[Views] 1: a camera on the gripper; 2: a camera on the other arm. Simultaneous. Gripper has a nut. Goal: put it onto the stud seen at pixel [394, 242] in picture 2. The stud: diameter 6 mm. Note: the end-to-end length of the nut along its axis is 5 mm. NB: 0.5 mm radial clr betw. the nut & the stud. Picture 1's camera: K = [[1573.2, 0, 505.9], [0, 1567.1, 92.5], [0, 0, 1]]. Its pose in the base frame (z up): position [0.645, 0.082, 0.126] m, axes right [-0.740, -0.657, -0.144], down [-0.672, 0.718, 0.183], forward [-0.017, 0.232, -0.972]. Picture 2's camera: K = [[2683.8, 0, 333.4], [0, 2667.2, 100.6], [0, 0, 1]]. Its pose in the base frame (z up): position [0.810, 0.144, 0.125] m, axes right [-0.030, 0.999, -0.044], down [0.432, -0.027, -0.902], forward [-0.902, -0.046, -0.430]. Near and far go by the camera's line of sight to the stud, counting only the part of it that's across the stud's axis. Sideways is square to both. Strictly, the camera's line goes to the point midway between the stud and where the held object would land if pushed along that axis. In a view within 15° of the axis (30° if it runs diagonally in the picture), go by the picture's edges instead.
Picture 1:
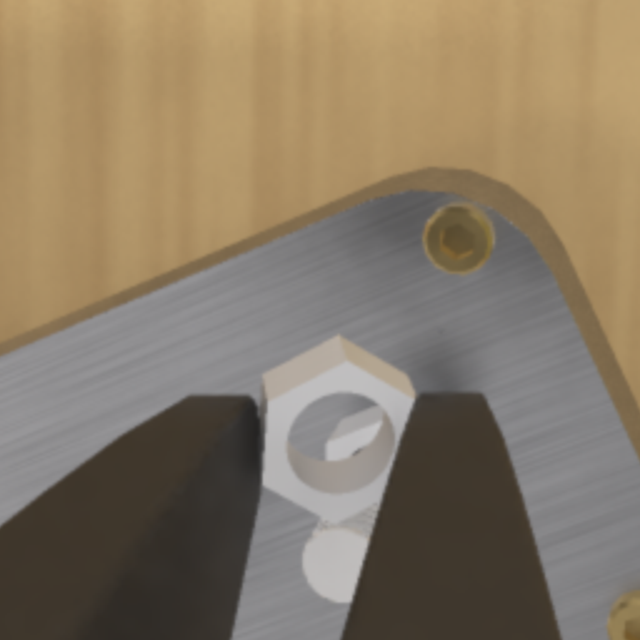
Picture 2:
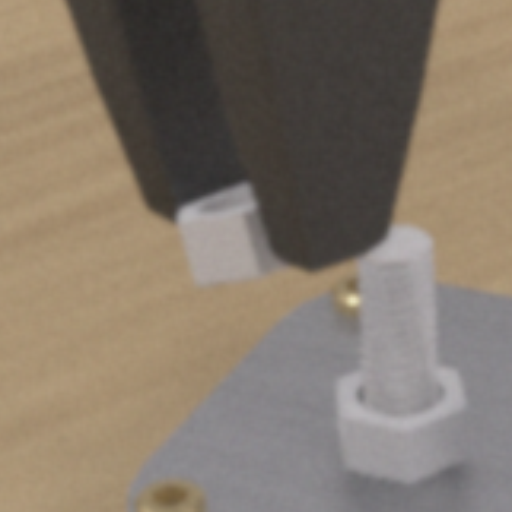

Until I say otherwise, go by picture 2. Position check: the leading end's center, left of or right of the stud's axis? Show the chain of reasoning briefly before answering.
Leading end at (260, 264), stud at (394, 242)
Gap along the axis ≈ 2.8 mm
Pushed straight on, it lands at (262, 297)
Its miss has a component of 134.6 px left
Scale that way ≈ 13.34 px/mm
Offset = 134.6 / 13.34 = 10.1 mm
Final answer: Left
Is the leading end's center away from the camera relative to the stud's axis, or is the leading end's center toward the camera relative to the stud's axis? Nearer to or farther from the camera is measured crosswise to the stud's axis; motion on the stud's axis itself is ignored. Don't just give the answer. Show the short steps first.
Picture 2: leading end at (260, 264), stud at (394, 242)
Picture 1: leading end at (332, 412), stud at (341, 566)
Let g be the gap along the axis, d the offset away from picture 2's camera, and s the offset to the right in picture 2
s ≈ -10.1 mm
In picture 2 it looks -1.2 mm out along the axis: 0.88 g + 0.48 d + 0.01 s = -1.2
In picture 1 it looks -5.3 mm across the axis (right is positive): 0.98 d - 0.21 s = -5.3
Solving: g = 2.9 mm, d = -7.6 mm
Final answer: Toward
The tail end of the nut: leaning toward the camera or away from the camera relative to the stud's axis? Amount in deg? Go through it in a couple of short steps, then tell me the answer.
If it were straight, the nut would be seen about 61° from end-on
It's seen about 79° from end-on
Its tail end leans 79 - 61 = 18° away from the camera, so its leading end points toward the camera
Final answer: Away, 18 degrees
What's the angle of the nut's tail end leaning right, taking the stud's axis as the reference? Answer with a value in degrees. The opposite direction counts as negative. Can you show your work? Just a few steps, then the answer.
Leading end at (260, 264)
10 mm back along its center line: (224, 135)
If it were straight, that would be at (252, 142)
The difference has a component of 29.2 px left
At about 13.86 px/mm, that's 29.2 / 13.86 = 2.1 mm
Its tail end leans asin(2.1 / 10) = 12° that way, so its leading end points right
Final answer: -12
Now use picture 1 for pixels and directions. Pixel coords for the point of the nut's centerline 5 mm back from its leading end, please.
(340, 442)
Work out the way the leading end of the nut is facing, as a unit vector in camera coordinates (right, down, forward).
[-0.22, -0.19, 0.96]
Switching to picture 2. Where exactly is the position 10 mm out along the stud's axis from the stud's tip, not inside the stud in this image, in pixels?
(390, 125)
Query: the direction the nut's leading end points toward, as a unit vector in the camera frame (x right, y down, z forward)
[0.26, 0.95, 0.15]
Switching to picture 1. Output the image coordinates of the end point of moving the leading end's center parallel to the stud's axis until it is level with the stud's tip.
(342, 396)
